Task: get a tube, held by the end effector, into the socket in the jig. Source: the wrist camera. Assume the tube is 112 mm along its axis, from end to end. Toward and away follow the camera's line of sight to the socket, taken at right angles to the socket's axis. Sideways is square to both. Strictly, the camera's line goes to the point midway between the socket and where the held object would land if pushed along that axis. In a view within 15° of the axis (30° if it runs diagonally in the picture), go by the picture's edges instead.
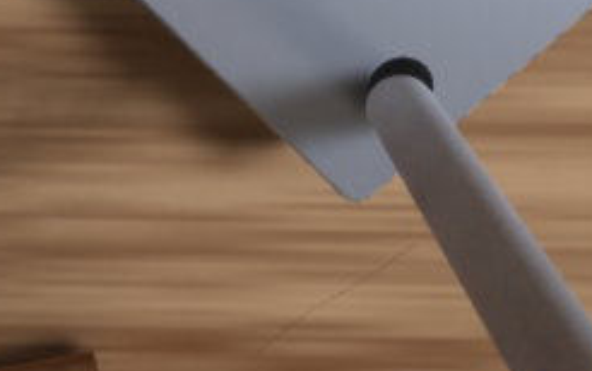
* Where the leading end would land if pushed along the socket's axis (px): [391, 97]
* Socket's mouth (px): [400, 88]

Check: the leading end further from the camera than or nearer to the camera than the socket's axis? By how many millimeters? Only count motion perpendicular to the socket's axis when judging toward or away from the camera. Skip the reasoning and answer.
0.2 mm further

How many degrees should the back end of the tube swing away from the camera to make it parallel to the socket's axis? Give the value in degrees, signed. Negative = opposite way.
5

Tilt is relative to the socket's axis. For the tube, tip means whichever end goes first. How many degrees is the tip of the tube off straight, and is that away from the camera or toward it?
5°, away from the camera
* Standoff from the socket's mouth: 3.2 mm
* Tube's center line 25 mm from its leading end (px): [448, 184]
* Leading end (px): [399, 106]
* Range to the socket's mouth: 21.0 cm
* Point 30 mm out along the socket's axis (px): [489, 182]
